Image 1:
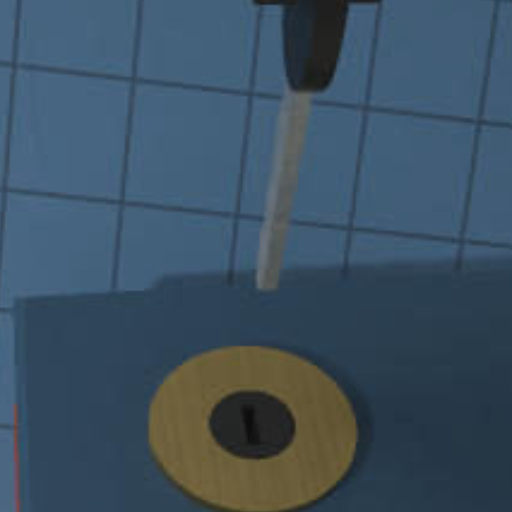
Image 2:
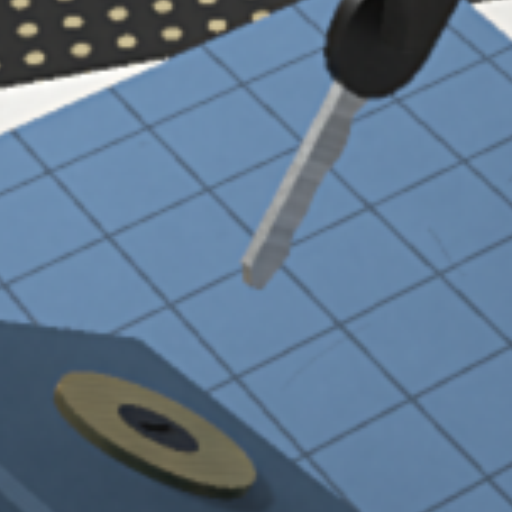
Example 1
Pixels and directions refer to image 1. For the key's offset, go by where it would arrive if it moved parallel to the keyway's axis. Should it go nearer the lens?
Yes
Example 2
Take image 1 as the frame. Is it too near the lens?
No
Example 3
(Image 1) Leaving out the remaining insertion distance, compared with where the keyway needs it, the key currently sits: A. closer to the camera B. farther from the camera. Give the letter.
B
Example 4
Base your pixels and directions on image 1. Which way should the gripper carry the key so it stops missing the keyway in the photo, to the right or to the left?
It should carry it to the right.
